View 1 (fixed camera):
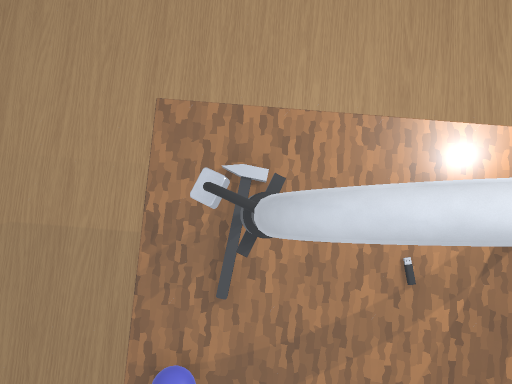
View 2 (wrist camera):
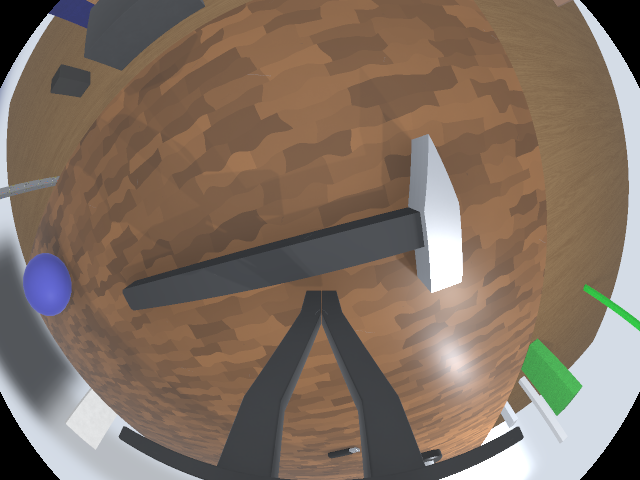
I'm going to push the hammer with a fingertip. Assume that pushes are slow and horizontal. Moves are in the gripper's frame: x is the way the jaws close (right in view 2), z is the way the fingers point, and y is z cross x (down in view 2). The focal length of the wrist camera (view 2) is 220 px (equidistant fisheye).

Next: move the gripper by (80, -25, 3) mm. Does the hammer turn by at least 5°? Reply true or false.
true
